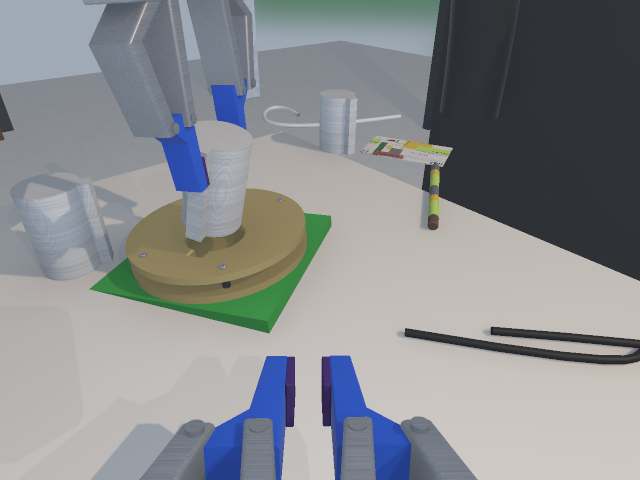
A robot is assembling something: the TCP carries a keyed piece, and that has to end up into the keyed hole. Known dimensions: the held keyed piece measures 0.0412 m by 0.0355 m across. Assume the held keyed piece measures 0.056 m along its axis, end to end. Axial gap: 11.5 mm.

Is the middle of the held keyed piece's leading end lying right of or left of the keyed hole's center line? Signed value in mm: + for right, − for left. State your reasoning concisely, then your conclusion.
Leading end at [212, 219], keyed hole at [215, 235]
Gap along the axis ≈ 11.5 mm
Pushed straight in, it lands at [215, 235]
Its miss has a component of 0.0 px right
Scale that way ≈ 1.64 px/mm
Offset = 0.0 / 1.64 = 0.0 mm
=> 0.0

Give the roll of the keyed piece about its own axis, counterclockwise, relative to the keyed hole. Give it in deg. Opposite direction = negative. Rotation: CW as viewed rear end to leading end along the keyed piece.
3

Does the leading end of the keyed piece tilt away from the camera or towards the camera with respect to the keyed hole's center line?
away

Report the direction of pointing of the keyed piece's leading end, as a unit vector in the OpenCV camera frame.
[-0.22, 0.78, 0.58]
